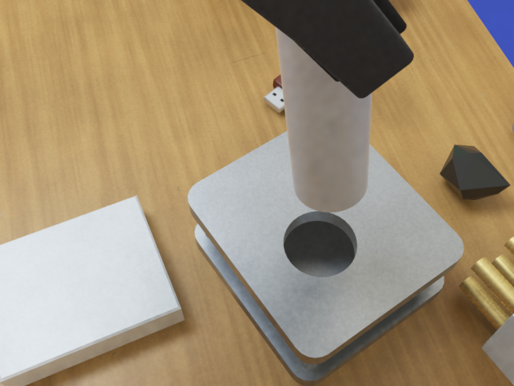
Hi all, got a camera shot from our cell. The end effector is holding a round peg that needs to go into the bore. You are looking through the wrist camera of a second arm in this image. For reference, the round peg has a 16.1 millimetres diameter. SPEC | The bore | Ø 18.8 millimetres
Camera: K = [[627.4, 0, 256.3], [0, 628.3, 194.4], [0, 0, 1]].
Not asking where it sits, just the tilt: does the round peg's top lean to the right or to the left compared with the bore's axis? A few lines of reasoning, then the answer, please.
Tip at [330, 185]
30 mm back along its center line: [326, 84]
If it were straight, that would be at [346, 95]
The difference has a component of 21.0 px to the left
At about 5.64 px/mm, that's 21.0 / 5.64 = 3.7 mm
Its top leans asin(3.7 / 30) = 7° that way, so its tip points to the right
Final answer: left
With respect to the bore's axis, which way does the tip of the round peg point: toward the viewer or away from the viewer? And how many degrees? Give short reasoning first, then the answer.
If it were straight, the round peg would be seen about 33° from end-on
It's seen about 37° from end-on
Its top leans 37 - 33 = 4° away from the viewer, so its tip points toward the viewer
Final answer: toward, 4 degrees
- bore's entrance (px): [320, 243]
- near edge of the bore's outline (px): [314, 276]
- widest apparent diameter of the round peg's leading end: 62 px
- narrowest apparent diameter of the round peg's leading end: 49 px
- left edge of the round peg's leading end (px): [300, 182]
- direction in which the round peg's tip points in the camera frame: [0.11, 0.59, 0.80]
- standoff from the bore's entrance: 27.3 mm
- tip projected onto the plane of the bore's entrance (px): [320, 242]
